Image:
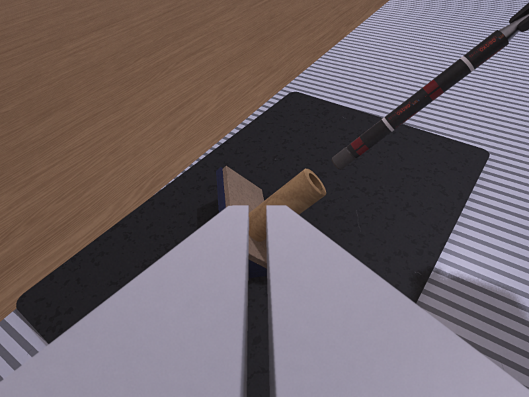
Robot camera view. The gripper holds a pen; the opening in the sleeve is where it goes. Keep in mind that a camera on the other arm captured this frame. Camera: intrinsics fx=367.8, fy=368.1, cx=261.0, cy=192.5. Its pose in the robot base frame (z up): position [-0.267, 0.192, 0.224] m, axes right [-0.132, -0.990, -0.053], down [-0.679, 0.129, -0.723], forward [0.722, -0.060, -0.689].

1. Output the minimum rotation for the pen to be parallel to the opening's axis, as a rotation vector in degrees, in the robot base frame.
[0, 0, 0]
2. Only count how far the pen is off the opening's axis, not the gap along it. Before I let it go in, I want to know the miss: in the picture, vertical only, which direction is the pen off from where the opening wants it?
Up
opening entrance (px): (315, 181)
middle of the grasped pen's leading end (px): (335, 164)
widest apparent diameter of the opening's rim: 21 px
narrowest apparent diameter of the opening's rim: 6 px
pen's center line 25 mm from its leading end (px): (364, 142)
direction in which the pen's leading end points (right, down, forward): [-0.71, 0.57, 0.41]
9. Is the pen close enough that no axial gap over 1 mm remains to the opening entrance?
no
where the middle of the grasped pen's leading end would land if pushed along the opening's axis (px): (314, 180)
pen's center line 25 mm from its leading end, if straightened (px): (364, 142)
